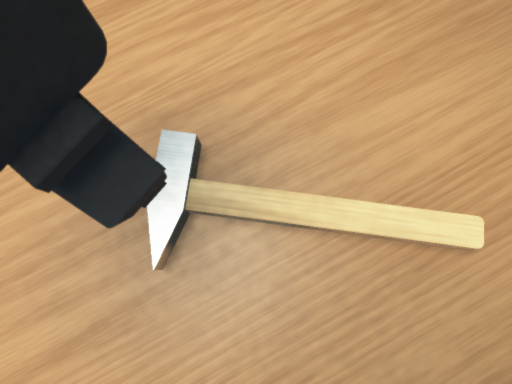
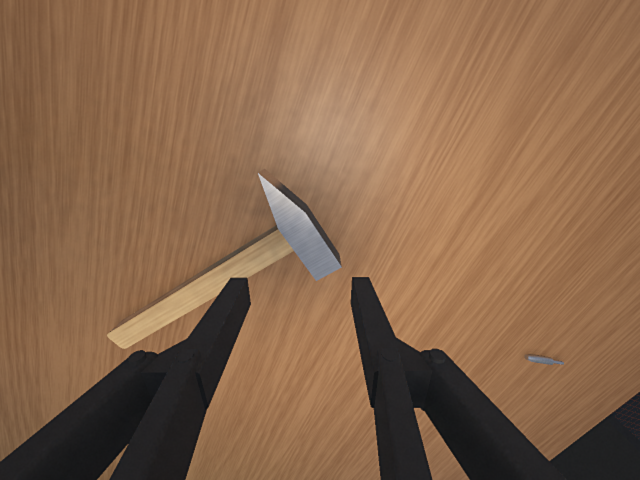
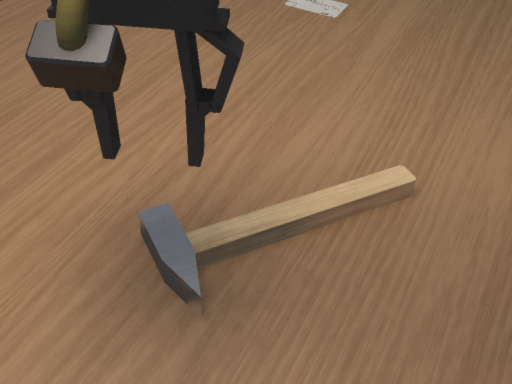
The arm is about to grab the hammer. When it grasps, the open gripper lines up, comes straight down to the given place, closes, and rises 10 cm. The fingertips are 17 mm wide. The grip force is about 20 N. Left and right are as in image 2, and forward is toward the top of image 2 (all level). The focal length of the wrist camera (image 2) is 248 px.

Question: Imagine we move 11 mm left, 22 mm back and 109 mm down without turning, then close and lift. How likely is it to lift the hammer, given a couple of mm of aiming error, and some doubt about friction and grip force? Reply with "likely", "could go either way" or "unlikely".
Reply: unlikely

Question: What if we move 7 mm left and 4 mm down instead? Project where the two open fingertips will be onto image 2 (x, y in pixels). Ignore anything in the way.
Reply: (237, 287) and (337, 287)

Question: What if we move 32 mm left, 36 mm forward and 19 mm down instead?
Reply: (190, 213) and (289, 213)
